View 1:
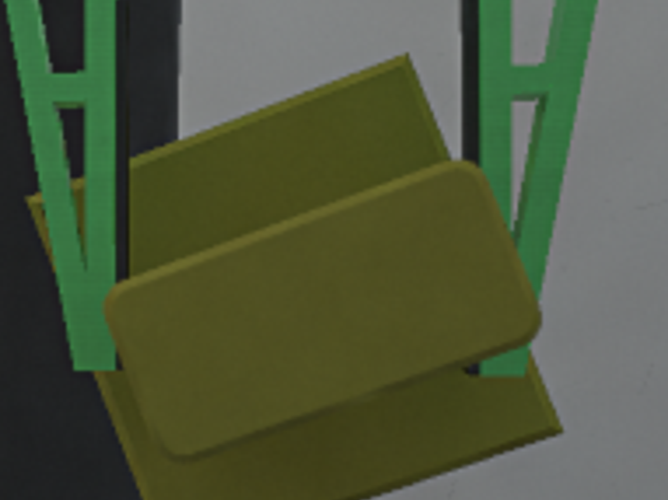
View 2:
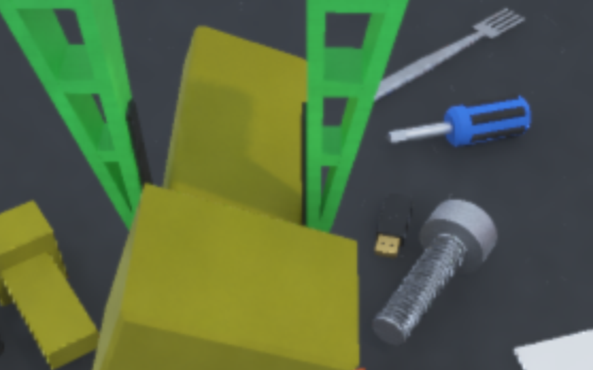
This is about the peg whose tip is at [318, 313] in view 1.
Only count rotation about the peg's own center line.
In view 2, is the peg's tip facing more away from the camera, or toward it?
away

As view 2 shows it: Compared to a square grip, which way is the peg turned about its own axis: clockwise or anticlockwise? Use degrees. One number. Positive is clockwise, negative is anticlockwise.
+21

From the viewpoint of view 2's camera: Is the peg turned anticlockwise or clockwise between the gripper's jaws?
clockwise
